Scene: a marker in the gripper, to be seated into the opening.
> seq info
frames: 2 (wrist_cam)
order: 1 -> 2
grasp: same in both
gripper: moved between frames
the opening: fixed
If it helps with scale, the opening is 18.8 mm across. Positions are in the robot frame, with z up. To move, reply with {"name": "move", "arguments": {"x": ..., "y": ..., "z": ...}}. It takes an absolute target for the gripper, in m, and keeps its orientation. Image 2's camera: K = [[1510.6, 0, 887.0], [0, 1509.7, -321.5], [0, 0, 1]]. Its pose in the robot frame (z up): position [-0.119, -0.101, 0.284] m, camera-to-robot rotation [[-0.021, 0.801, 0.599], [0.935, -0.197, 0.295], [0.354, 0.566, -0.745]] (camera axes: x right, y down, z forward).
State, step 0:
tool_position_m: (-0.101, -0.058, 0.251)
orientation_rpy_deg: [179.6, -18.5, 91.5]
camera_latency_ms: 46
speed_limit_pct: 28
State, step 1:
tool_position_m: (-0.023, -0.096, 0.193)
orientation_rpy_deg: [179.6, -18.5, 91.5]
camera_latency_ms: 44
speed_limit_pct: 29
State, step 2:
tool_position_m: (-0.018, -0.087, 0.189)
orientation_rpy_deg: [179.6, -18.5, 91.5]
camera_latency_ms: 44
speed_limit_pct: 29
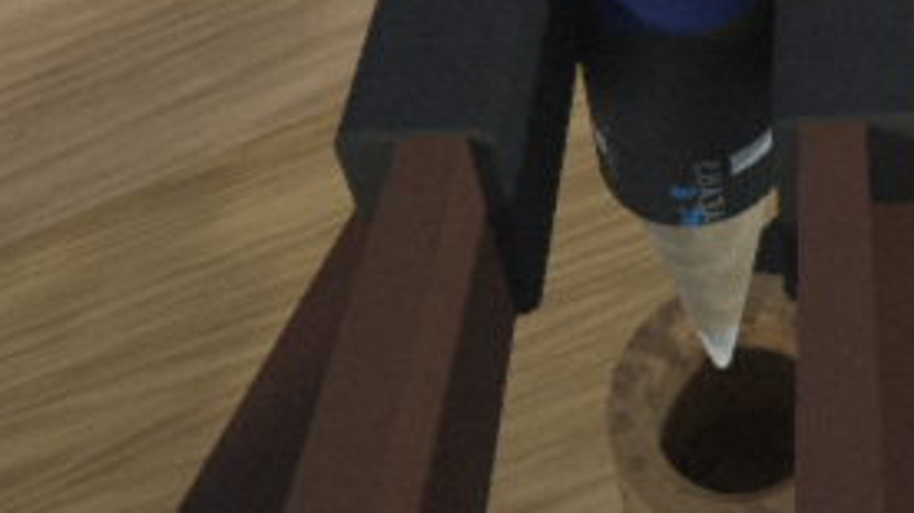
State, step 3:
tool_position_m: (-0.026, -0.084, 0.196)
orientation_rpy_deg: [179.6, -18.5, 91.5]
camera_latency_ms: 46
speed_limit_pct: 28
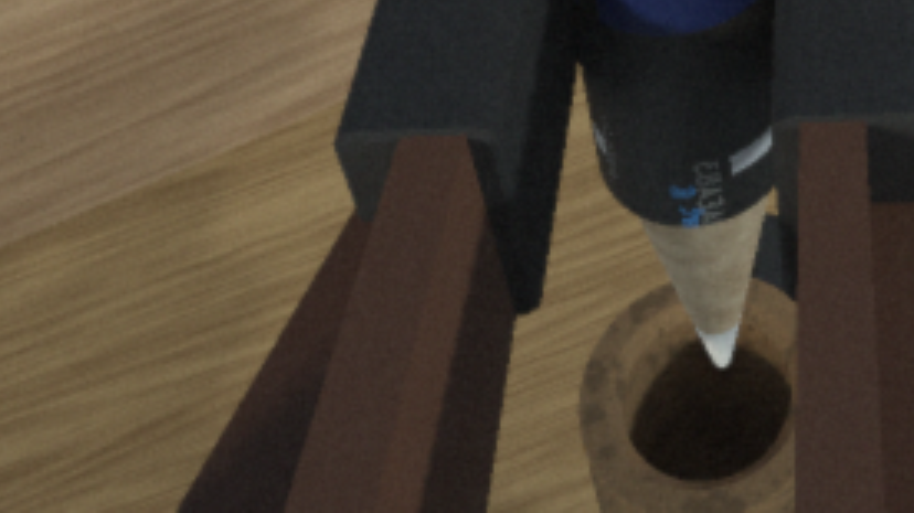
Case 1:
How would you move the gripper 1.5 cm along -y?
{"name": "move", "arguments": {"x": -0.026, "y": -0.099, "z": 0.196}}

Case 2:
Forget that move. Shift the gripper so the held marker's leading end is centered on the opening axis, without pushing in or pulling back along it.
{"name": "move", "arguments": {"x": -0.026, "y": -0.086, "z": 0.194}}

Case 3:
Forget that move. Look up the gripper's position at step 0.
(-0.101, -0.058, 0.251)
